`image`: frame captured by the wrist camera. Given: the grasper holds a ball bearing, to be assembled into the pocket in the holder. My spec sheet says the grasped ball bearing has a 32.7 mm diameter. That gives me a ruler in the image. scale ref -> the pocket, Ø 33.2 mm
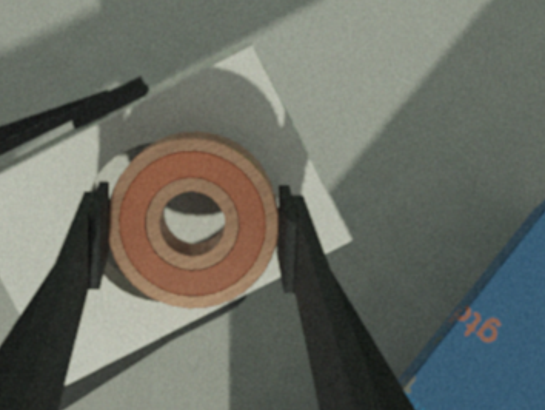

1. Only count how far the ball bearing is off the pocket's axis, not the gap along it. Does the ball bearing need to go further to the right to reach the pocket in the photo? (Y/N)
N
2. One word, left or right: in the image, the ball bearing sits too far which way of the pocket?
right
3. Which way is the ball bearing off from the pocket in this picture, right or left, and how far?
Right, 6.4 mm
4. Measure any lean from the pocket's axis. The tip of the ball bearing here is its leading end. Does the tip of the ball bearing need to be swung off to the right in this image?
No.
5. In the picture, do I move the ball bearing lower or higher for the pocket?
Move it lower in the picture.
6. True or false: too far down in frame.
False
